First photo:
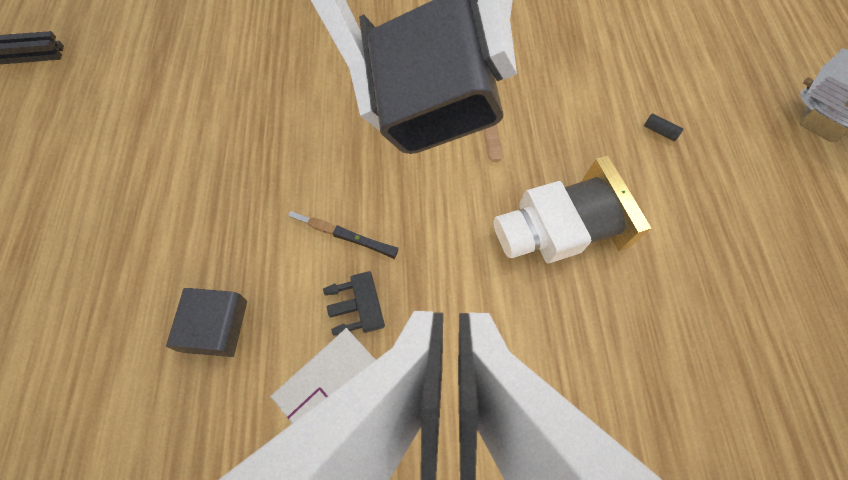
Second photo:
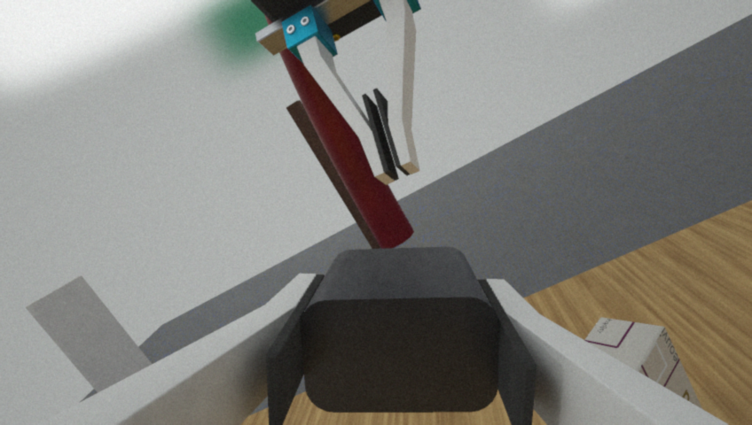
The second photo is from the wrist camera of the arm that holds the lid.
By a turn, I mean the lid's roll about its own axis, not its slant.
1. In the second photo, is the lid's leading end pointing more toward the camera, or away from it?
away
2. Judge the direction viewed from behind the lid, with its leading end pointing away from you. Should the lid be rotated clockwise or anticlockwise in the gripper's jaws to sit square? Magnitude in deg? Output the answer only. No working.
clockwise, 3°
